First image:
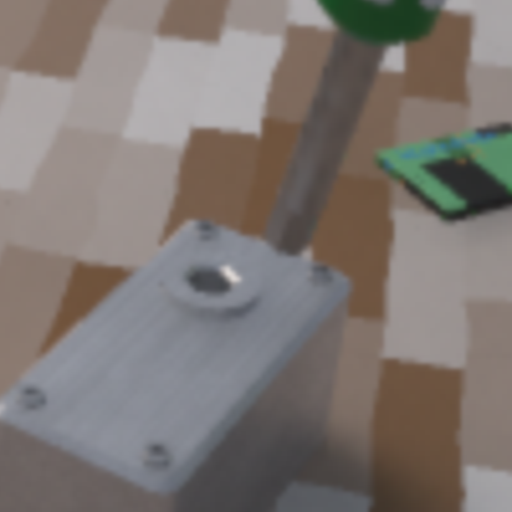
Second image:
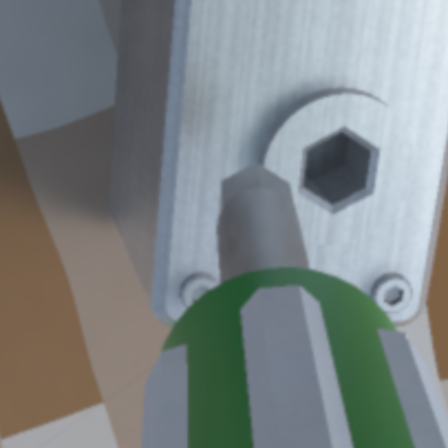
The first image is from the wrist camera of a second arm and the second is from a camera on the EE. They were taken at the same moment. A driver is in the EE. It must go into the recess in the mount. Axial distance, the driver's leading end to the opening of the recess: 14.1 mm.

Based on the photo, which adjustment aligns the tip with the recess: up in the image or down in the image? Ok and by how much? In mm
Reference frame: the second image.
down, 1.9 mm
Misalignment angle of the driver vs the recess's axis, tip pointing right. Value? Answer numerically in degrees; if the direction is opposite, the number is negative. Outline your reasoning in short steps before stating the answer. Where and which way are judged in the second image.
Tip at [253, 199]
50 mm back along its center line: [281, 387]
If it were straight, that would be at [401, 408]
The difference has a component of 119.3 px left
At about 12.73 px/mm, that's 119.3 / 12.73 = 9.4 mm
Its tail end leans asin(9.4 / 50) = 11° that way, so its tip points right
Answer: 11
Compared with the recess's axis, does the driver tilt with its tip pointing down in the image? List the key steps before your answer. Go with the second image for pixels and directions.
Tip at [253, 199]
50 mm back along its center line: [281, 387]
If it were straight, that would be at [401, 408]
The difference has a component of 23.2 px up in the image
At about 11.8 px/mm, that's 23.2 / 11.8 = 2.0 mm
Its tail end leans asin(2.0 / 50) = 2° that way, so its tip points down in the image
Answer: yes
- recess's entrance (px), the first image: [210, 278]
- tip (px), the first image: [285, 242]
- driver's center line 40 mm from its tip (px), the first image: [355, 57]
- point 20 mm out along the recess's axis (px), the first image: [221, 185]
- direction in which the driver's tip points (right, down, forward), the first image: [-0.18, 0.78, 0.60]
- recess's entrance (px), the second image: [338, 171]
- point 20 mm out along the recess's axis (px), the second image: [391, 229]
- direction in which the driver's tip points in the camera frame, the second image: [0.06, -0.44, 0.90]
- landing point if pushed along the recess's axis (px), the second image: [225, 159]
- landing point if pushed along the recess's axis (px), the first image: [275, 308]
